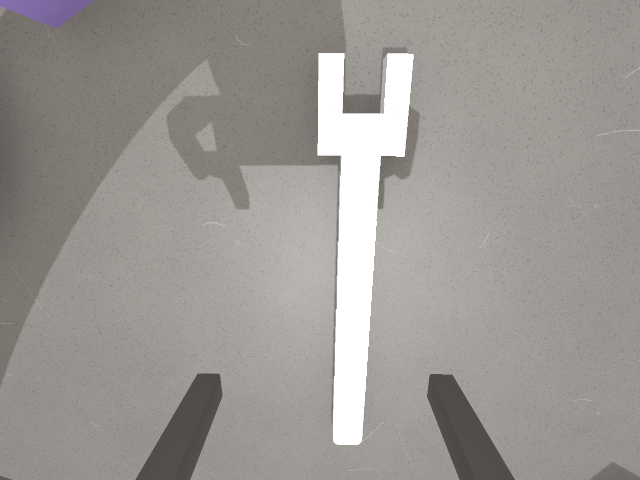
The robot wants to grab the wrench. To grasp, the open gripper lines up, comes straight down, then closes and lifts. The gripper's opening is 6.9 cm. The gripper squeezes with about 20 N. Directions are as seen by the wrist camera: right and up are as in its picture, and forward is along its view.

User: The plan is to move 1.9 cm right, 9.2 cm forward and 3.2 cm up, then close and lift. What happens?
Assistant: It's held firmly, and lifts cleanly.

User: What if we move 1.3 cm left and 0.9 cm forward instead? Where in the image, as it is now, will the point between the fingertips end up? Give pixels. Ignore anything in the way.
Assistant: (288, 374)

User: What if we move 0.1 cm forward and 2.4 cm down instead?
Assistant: (324, 454)

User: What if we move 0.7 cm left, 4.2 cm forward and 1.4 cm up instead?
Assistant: (308, 314)

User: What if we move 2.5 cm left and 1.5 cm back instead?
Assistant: (236, 408)

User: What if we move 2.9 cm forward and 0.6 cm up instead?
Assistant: (323, 340)

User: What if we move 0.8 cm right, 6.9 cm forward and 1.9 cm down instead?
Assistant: (337, 364)

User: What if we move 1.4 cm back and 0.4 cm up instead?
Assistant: (325, 391)

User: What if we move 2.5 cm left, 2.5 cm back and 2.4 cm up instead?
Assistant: (229, 334)
